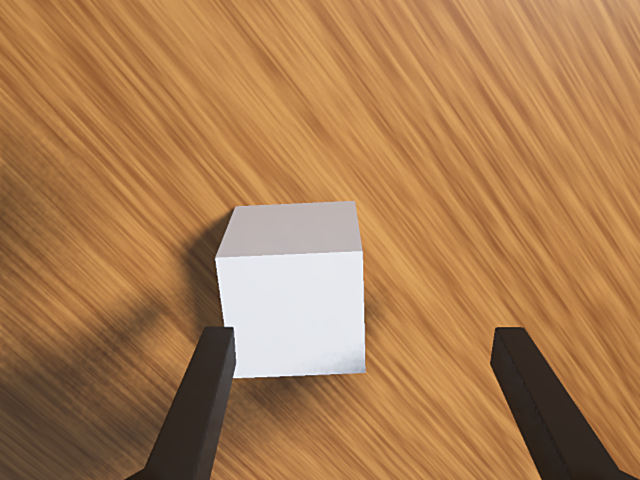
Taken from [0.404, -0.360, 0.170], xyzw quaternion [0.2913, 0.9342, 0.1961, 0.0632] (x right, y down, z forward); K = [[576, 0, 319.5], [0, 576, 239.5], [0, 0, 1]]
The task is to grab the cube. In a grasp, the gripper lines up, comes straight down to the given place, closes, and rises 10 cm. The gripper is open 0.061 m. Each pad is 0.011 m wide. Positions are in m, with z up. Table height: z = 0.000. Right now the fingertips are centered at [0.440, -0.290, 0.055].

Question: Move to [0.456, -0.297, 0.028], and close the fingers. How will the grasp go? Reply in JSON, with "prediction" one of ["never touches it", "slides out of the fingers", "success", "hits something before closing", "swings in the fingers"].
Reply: {"prediction": "success"}
